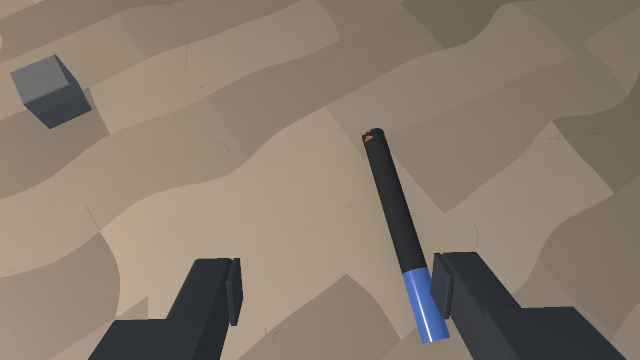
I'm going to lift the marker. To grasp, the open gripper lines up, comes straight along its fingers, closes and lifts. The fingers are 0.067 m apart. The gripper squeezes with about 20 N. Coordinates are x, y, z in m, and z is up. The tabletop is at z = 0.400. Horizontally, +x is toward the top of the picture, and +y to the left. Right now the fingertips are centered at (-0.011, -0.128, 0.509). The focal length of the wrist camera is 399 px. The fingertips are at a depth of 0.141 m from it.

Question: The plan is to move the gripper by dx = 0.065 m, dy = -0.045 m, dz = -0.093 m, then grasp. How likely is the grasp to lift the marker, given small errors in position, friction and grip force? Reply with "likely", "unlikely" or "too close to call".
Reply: too close to call

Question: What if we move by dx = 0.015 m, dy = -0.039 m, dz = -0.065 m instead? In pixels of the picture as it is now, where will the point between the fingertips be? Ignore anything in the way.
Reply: (404, 274)

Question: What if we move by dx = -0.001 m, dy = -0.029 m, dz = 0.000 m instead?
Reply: (419, 280)

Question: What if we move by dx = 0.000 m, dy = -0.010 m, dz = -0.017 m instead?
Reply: (359, 285)

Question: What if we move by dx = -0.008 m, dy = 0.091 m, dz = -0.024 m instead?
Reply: (104, 307)

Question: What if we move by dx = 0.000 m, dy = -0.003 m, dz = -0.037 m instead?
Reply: (340, 293)

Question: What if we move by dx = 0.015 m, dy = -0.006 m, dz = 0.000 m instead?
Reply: (353, 234)

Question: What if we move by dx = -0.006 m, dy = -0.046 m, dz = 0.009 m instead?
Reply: (479, 287)
